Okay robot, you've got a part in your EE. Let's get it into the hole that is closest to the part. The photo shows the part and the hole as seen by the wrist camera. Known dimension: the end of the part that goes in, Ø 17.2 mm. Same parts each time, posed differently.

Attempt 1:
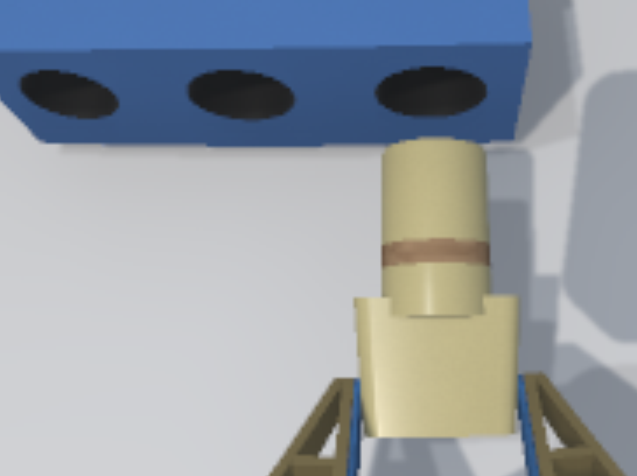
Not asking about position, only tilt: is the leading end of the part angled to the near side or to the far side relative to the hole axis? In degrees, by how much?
Near side, 8 deg
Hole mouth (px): (431, 93)

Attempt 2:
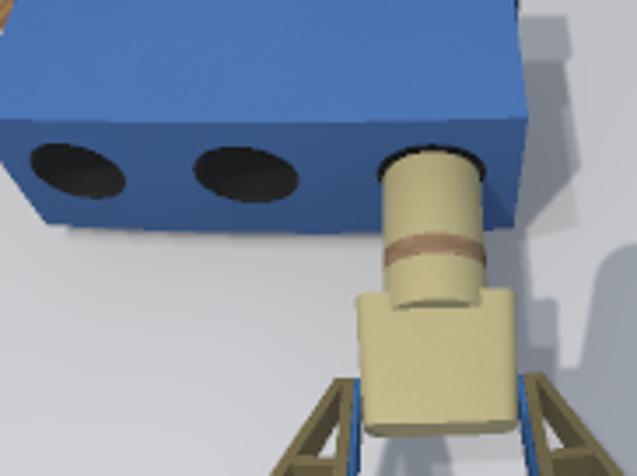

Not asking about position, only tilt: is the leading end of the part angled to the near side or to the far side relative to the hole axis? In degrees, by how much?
0 deg
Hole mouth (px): (431, 174)

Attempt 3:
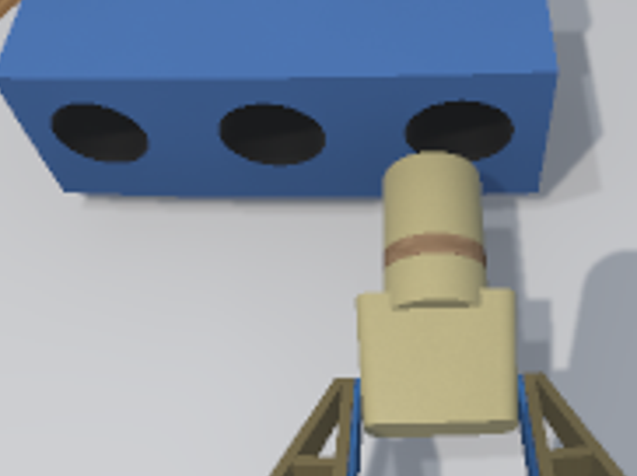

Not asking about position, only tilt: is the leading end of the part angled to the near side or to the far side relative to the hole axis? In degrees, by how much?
0 deg
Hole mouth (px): (459, 133)

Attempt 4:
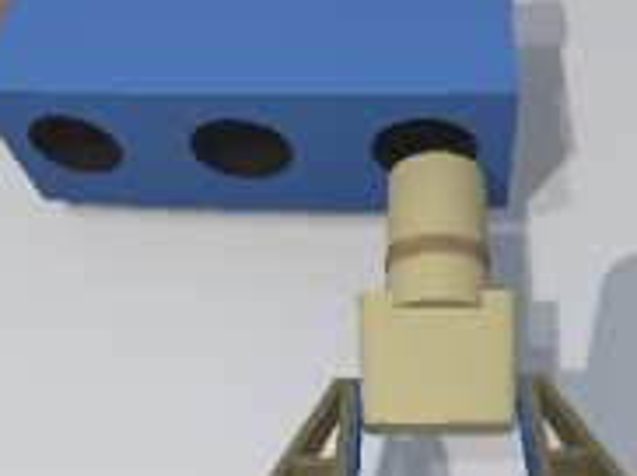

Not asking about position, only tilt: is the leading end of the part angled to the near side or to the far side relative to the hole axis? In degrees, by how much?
0 deg
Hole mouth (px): (424, 150)

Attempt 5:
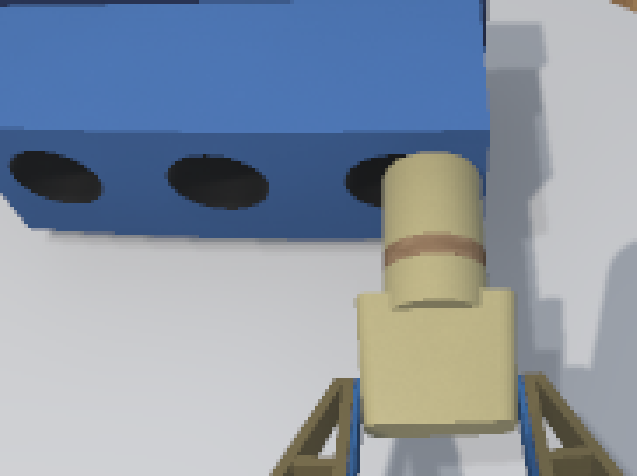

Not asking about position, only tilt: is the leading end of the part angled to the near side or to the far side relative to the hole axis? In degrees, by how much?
0 deg
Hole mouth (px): (398, 183)

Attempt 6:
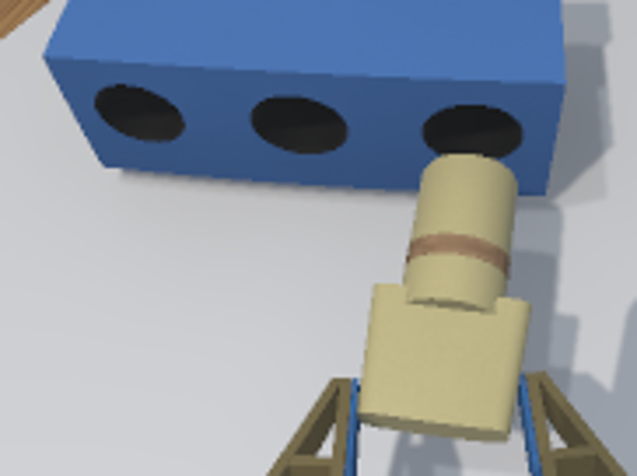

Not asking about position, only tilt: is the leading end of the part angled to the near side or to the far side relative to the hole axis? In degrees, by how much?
0 deg
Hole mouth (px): (472, 134)
